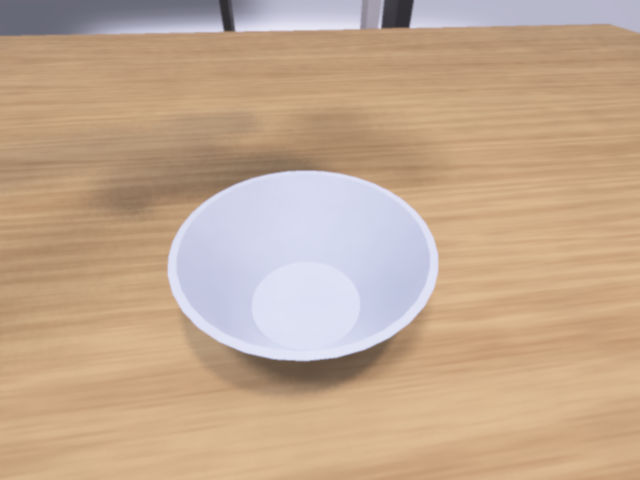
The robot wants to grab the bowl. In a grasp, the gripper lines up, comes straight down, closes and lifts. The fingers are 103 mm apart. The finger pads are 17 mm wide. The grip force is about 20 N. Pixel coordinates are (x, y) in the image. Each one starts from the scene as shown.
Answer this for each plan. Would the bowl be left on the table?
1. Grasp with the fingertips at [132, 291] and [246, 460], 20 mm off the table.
Yes
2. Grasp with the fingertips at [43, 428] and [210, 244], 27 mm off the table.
Yes
